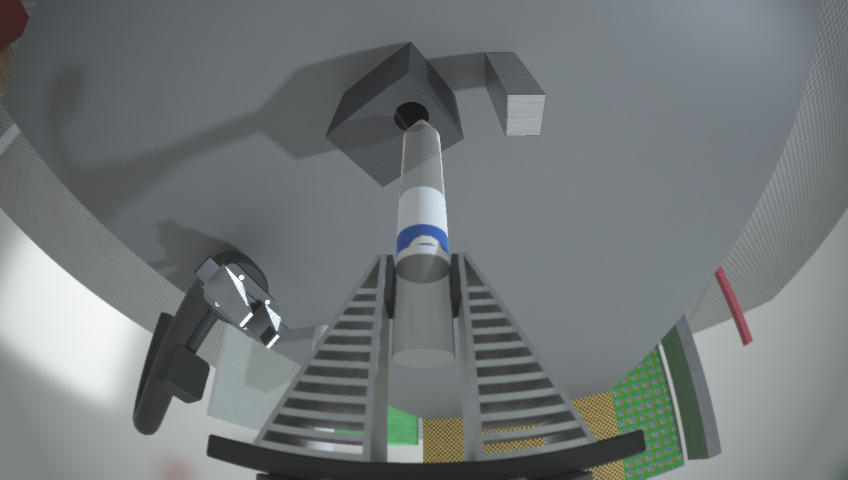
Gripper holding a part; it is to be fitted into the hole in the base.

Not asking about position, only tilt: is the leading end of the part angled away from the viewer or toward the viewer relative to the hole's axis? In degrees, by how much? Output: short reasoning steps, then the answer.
If it were straight, the part would be seen about 31° from end-on
It's seen about 31° from end-on
Its tail end leans 31 - 31 = 0°
Answer: 0°
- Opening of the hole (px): (411, 117)
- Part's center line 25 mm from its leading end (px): (421, 152)
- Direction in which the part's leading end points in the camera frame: [-0.01, -0.76, 0.65]
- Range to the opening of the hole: 16.3 cm
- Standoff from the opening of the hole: 1.3 mm
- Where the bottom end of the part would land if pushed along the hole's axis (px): (421, 121)
